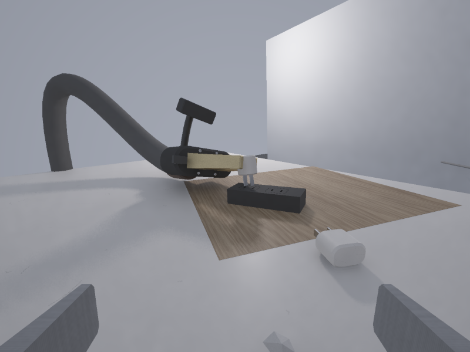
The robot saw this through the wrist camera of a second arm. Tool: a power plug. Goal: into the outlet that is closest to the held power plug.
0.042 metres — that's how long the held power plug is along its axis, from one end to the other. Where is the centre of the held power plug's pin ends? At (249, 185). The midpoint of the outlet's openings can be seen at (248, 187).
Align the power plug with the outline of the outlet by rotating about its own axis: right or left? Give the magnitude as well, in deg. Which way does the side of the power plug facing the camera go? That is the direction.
Unclear from this view: probably between 19° left and 27° right. I'd look again from closer, or from another side.
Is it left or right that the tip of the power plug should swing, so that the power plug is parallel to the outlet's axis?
left
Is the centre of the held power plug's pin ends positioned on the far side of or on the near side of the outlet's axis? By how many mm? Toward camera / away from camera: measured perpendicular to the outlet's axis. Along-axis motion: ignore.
Can't tell exactly from this view: somewhere between 11 mm to the near side and 10 mm to the far side. I'd look again from closer, or from another side.
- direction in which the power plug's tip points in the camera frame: [0.12, 0.99, 0.09]
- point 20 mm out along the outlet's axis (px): (248, 173)
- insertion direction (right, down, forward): [0.04, 0.97, 0.23]
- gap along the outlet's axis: 3 mm
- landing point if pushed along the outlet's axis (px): (249, 187)
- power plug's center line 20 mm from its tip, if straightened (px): (248, 171)
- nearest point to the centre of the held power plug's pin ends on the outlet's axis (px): (248, 185)
